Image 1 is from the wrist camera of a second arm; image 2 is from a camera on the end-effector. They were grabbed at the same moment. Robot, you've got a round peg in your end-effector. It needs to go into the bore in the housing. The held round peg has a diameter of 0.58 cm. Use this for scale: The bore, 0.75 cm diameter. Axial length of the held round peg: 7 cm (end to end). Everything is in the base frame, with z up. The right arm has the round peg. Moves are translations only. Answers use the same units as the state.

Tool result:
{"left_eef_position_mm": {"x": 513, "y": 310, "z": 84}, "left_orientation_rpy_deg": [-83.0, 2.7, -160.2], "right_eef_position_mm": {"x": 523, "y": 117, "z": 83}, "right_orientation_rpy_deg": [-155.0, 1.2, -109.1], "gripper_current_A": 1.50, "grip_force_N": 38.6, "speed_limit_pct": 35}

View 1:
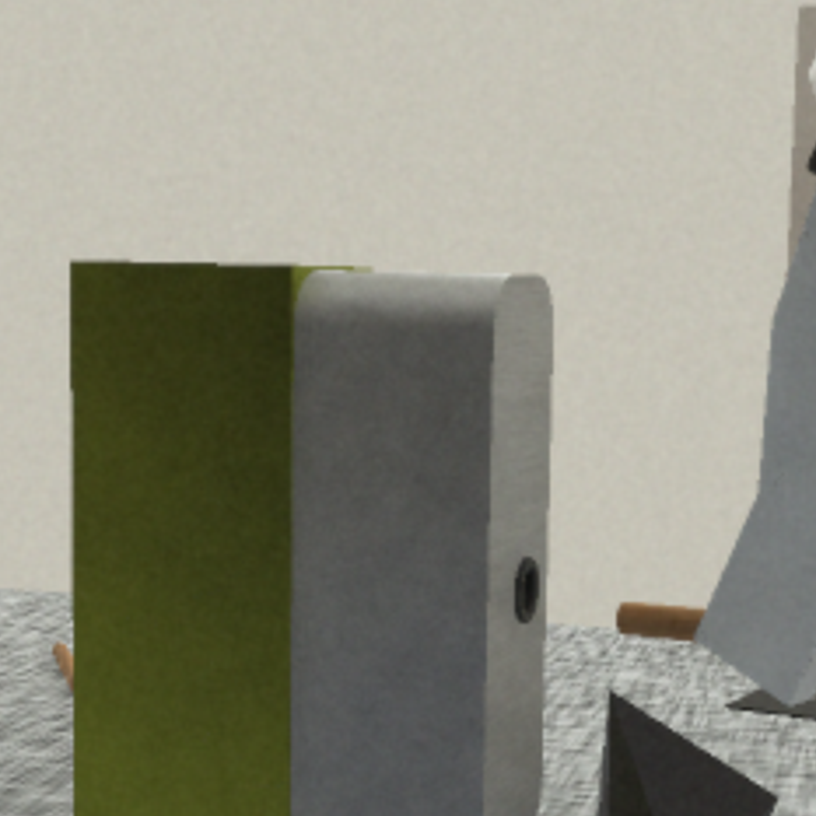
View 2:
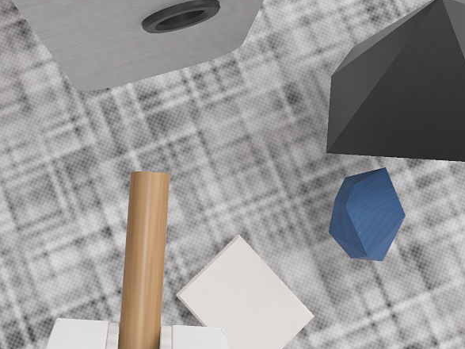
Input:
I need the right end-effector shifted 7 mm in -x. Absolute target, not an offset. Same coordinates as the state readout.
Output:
{"x": 516, "y": 117, "z": 83}
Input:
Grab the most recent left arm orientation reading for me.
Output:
[-83.0, 2.7, -160.2]
